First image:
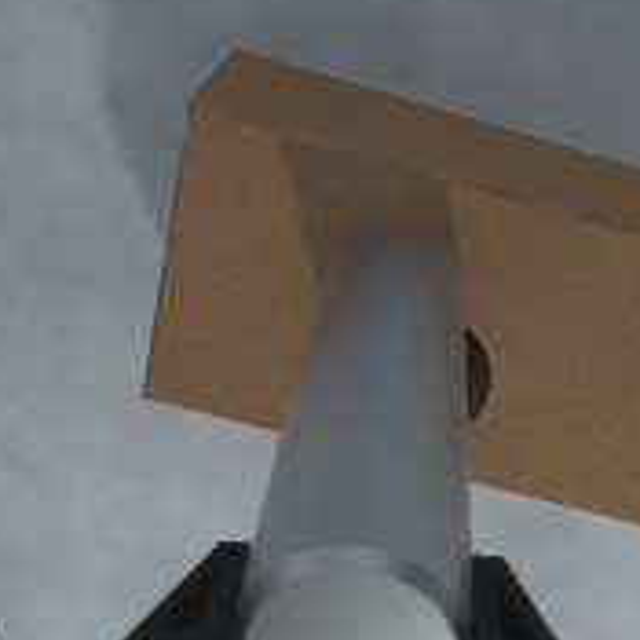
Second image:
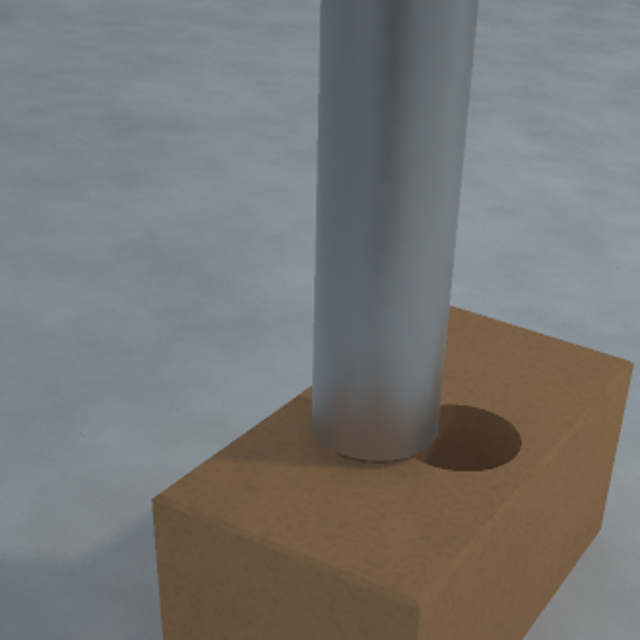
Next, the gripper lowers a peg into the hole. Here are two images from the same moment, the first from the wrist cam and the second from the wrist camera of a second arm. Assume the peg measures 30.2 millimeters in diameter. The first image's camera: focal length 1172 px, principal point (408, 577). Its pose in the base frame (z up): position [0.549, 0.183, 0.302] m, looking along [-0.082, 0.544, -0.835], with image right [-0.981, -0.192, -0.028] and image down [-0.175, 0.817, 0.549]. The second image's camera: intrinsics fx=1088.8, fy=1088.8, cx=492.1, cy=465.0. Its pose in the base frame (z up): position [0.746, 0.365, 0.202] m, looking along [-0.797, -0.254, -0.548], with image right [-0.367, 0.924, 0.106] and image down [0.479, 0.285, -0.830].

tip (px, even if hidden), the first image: (392, 293)
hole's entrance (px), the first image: (422, 378)
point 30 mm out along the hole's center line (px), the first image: (419, 439)
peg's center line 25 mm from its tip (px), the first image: (387, 338)
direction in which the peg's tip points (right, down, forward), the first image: [0.03, -0.55, 0.83]
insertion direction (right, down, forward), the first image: [0.03, -0.55, 0.84]
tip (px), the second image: (374, 433)
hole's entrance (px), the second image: (459, 436)
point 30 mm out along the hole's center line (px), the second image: (470, 326)
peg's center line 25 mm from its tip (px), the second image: (380, 340)
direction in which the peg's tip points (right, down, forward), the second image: [-0.11, 0.83, 0.55]
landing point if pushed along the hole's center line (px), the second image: (374, 434)
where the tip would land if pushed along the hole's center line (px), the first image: (392, 292)
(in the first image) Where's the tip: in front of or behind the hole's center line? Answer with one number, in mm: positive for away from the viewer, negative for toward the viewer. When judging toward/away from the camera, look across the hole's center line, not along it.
-19.2
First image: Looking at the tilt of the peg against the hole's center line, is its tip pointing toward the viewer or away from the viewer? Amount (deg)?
0 deg
